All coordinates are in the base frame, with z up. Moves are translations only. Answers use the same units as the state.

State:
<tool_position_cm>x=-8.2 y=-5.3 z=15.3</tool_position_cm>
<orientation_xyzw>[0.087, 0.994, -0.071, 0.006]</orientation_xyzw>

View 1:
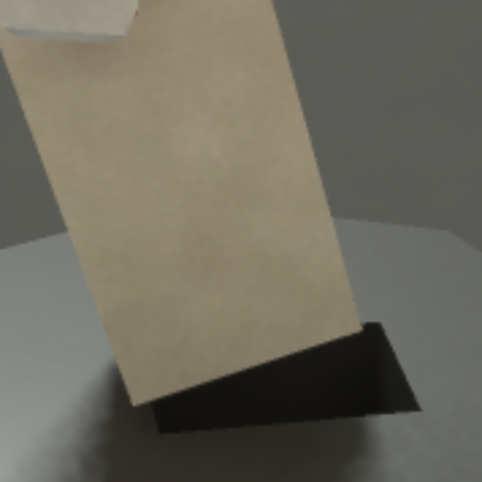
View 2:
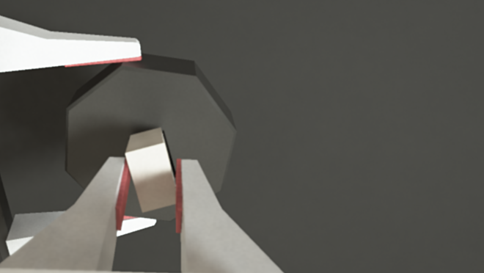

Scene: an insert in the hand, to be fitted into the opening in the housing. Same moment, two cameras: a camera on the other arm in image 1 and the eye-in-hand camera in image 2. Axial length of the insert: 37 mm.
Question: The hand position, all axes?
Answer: x=-8.2 y=-5.3 z=15.3
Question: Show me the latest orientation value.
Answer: [0.087, 0.994, -0.071, 0.006]
